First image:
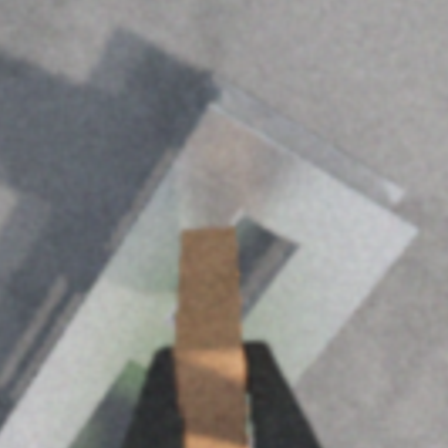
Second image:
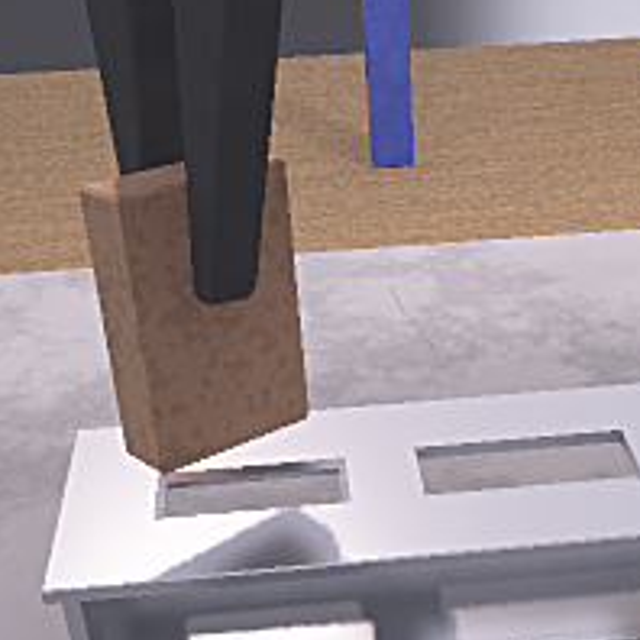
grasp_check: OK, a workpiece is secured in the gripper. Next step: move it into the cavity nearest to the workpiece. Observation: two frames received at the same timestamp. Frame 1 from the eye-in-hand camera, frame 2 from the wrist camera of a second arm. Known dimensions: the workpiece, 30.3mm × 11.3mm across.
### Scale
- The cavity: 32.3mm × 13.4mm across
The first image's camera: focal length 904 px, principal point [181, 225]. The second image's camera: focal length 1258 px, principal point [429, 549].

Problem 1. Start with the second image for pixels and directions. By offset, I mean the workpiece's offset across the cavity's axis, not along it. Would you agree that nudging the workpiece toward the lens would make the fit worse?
Yes

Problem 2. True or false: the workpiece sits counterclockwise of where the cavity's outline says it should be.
True.

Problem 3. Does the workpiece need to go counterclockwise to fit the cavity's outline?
No

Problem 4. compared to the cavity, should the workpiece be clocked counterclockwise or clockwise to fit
clockwise

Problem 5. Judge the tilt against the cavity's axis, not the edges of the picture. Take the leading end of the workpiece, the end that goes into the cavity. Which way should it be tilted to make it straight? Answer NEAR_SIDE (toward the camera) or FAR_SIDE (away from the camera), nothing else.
FAR_SIDE

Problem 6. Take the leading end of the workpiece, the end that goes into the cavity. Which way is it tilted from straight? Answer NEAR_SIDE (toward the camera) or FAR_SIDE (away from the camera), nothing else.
NEAR_SIDE

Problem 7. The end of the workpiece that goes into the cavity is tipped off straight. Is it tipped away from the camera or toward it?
toward

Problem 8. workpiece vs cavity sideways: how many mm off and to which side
4 mm, left

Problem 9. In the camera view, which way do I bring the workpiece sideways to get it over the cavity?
To the right
